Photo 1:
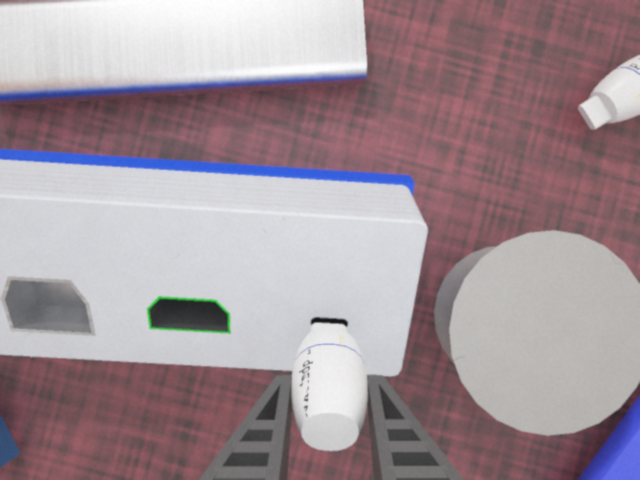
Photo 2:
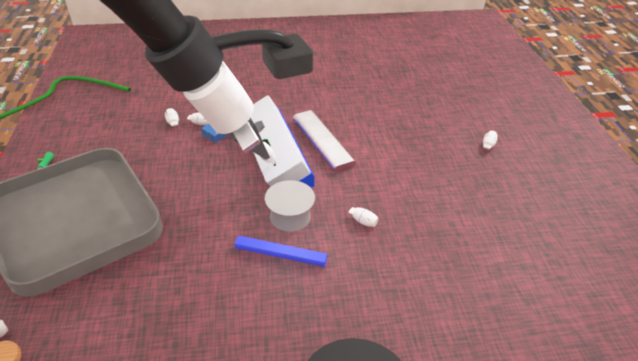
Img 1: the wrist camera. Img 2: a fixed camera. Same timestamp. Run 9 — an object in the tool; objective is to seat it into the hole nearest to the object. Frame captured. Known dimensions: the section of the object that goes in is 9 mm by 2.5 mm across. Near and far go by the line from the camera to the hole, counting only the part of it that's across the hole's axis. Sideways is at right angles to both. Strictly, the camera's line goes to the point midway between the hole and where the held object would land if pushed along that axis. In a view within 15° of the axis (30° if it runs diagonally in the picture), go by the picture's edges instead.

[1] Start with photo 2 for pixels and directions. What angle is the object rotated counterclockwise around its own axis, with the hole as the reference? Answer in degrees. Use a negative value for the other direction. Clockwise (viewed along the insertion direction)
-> 0

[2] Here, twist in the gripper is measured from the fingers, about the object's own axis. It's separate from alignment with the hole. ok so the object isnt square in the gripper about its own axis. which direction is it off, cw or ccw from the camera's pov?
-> cw

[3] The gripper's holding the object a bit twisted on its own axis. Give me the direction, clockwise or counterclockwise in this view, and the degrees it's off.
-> Clockwise, 5°
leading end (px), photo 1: (328, 327)
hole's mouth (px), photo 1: (329, 323)
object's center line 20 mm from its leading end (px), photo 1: (329, 385)
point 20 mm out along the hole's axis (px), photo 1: (330, 379)
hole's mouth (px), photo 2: (274, 163)
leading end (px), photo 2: (273, 162)
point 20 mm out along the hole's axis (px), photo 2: (265, 152)
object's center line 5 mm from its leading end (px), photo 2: (271, 159)
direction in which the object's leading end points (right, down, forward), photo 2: [0.41, 0.56, 0.72]
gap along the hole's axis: 2 mm
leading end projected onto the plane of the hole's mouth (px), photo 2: (274, 163)
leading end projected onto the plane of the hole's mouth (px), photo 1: (328, 323)
